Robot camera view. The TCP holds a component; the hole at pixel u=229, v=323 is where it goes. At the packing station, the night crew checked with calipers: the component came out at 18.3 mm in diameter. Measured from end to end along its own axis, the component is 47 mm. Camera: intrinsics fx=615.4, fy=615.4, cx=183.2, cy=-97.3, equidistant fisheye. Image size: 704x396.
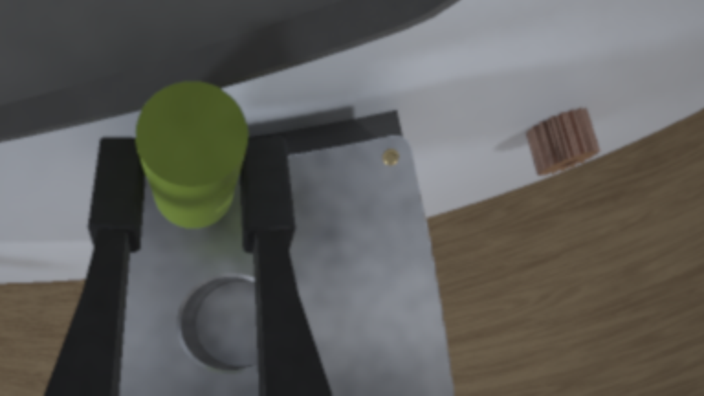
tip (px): (193, 190)
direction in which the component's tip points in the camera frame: [0.02, 0.62, 0.78]
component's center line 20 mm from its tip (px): (192, 171)
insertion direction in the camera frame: [0.24, 0.62, 0.75]
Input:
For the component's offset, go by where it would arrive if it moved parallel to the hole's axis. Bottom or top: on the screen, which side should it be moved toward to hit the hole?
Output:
bottom
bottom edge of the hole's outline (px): (230, 370)
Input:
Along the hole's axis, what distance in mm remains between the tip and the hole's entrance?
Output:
Hard to tell when looking along the axis: about 1 to 17 mm. A look from the side would settle it.
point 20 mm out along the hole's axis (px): (211, 323)
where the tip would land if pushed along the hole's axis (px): (201, 197)
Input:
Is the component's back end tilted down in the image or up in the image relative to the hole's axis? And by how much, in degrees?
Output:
1° down
